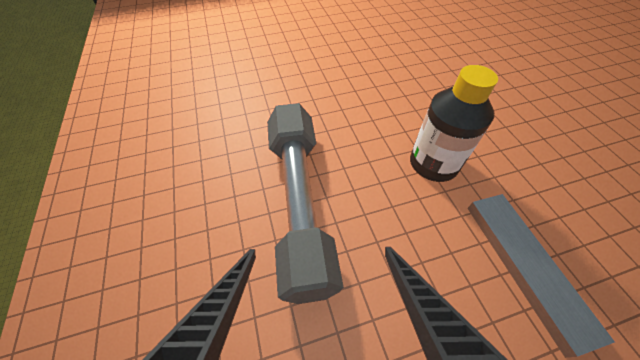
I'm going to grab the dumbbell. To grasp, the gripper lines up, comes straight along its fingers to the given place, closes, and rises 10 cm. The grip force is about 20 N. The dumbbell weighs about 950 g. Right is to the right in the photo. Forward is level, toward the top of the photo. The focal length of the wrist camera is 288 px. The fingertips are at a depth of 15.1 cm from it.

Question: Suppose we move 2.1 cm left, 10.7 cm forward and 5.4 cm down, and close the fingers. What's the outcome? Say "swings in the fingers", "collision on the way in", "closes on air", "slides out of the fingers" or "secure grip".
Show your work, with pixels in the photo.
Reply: Open fingertips: (259, 159) and (335, 158)
Their height above the table: 4.5 cm
Way in: clear.
Between the pads: nothing. They close 1.3 cm to the side of it.
Answer: closes on air

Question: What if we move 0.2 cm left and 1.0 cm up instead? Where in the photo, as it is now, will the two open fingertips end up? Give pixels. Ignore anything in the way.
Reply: (247, 246) and (384, 243)

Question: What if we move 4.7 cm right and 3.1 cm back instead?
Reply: (349, 318) and (496, 315)

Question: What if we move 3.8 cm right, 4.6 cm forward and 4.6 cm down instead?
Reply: (325, 216) and (416, 215)

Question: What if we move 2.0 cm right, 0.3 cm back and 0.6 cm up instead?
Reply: (293, 255) and (429, 252)
